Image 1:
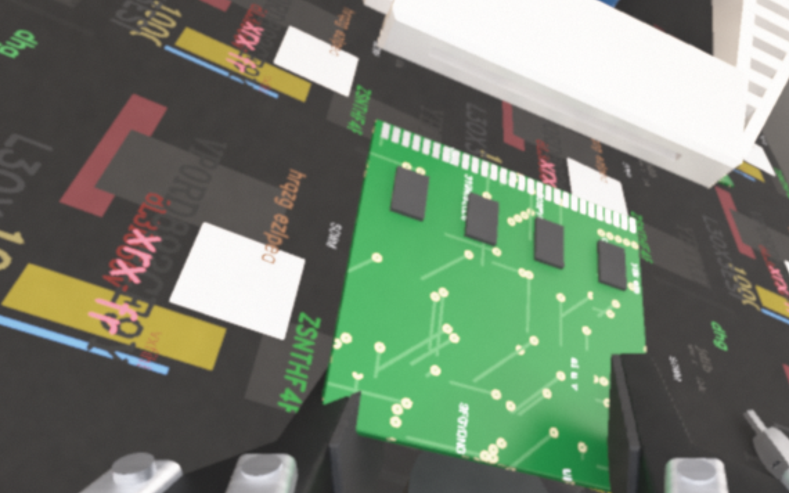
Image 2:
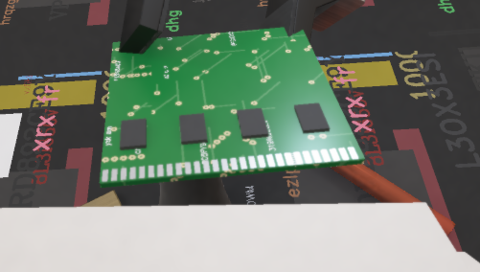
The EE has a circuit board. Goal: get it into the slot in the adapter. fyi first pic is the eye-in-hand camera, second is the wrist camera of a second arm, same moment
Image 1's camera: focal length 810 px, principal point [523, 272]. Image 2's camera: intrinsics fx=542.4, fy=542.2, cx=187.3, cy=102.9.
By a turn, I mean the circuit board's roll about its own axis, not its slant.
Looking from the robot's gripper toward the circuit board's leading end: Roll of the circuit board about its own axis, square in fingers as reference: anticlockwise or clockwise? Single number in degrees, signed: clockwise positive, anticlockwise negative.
28.7
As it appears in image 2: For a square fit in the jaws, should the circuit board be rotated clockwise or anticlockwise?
Clockwise
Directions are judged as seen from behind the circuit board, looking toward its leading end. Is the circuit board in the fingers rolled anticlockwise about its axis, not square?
No
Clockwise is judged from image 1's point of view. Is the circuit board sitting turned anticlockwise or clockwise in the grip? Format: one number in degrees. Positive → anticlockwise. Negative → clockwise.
-28.7
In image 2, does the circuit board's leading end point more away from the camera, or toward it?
Toward
